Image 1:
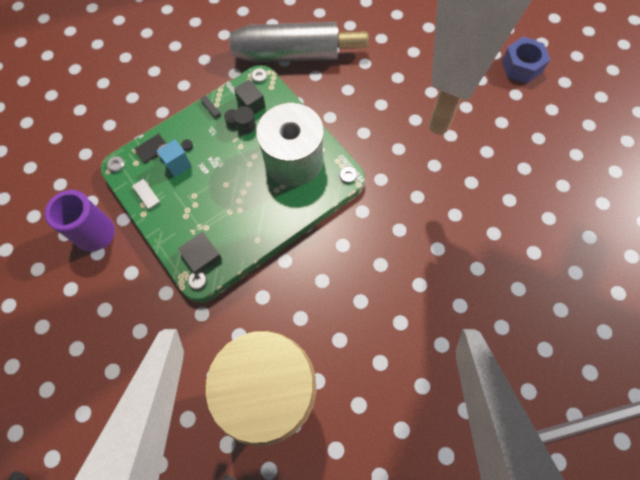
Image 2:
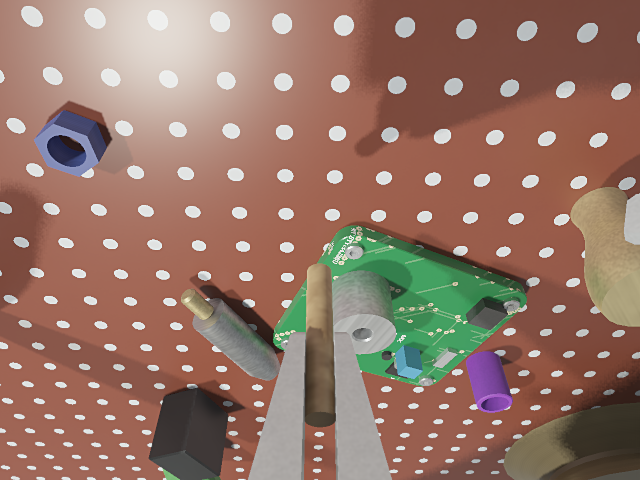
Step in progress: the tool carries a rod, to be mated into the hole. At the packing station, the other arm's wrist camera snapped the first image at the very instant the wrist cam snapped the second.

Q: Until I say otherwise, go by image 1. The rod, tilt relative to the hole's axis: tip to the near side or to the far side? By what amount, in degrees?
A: 0°
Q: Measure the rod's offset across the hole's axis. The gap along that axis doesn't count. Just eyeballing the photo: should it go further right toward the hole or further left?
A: It should go further left.
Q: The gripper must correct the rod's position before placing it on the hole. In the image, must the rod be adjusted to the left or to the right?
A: To the left
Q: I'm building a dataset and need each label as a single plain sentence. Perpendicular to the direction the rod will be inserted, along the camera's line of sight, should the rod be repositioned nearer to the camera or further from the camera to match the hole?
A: It should be repositioned further from the camera.
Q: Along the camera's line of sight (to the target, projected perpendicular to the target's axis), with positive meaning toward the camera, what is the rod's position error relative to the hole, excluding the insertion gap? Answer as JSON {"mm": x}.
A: {"mm": 2}
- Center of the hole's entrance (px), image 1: x=290, y=130
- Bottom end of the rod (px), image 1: x=439, y=125
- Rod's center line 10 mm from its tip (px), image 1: x=447, y=102
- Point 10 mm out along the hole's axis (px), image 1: x=287, y=109
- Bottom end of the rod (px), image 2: x=319, y=272
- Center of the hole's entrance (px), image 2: x=363, y=335
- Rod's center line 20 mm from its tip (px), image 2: x=319, y=348
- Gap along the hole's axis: 12 mm
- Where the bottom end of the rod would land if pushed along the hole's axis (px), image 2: x=319, y=235
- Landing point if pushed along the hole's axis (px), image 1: x=430, y=149
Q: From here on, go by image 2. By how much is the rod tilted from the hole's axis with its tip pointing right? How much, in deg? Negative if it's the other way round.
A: 0
